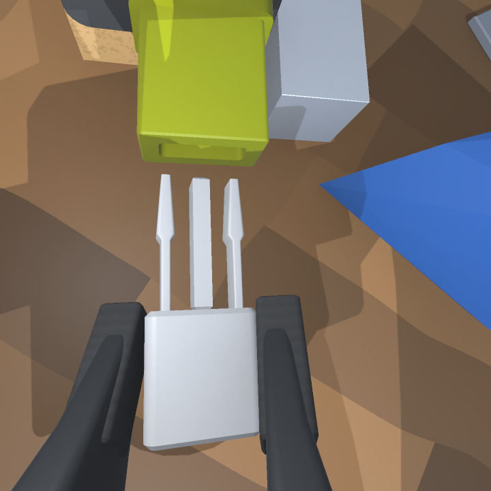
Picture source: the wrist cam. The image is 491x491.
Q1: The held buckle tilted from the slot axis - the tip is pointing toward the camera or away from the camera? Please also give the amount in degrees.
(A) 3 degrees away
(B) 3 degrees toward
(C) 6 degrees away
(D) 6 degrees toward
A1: A
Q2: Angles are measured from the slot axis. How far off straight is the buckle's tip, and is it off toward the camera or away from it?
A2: 3°, away from the camera
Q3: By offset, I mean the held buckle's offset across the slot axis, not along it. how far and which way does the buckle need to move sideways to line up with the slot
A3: 0.9 mm right
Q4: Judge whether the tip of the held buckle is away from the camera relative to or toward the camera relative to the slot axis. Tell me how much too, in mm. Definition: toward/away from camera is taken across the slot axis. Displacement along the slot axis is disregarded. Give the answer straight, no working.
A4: toward, 0.4 mm
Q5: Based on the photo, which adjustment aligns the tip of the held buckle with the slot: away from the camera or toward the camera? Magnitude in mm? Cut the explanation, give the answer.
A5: away, 0.4 mm
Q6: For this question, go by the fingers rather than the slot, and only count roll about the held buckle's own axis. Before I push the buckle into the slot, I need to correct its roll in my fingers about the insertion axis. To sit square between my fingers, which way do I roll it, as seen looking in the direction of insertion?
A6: Counterclockwise
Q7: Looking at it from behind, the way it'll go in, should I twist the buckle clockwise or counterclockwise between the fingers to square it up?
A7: counterclockwise
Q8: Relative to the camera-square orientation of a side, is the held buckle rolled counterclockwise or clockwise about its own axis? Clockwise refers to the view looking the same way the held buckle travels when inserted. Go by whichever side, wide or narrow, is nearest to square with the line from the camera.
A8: clockwise
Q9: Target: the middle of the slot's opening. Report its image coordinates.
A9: (202,152)
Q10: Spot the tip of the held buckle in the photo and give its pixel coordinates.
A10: (198,181)
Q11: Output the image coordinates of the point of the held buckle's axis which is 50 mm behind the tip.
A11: (203,435)
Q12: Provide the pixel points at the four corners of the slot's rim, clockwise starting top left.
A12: (158,142), (247,147), (241,160), (159,156)
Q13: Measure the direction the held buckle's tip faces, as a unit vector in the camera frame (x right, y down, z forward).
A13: [-0.04, -0.98, 0.19]
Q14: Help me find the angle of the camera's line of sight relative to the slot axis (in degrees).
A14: 67 degrees
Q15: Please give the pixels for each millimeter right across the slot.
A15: 4.6
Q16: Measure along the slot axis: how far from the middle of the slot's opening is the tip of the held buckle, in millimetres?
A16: 6.9 mm
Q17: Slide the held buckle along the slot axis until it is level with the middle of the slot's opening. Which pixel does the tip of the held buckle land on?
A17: (198,151)
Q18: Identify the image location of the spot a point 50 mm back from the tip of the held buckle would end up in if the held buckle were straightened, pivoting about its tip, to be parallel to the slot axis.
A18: (201,431)
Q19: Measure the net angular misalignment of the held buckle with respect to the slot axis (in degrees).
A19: 3 degrees
